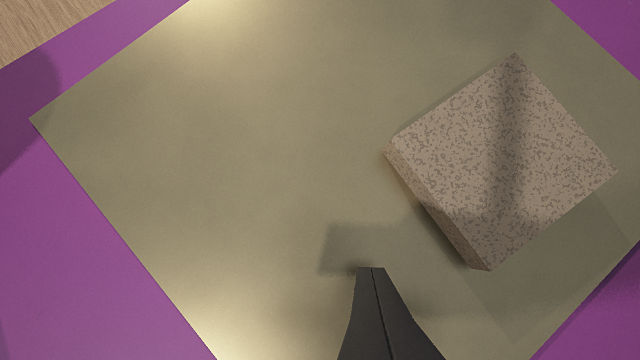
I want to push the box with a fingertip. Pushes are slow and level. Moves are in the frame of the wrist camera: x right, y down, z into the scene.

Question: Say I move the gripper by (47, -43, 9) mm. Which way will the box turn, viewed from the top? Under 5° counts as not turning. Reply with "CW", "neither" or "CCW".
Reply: neither

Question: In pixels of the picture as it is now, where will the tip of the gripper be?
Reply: (456, 184)

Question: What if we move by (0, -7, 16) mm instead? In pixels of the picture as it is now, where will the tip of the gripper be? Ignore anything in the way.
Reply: (365, 250)

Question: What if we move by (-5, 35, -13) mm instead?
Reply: (364, 355)

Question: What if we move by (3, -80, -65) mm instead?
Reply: (409, 70)

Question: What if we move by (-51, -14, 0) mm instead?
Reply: (268, 242)
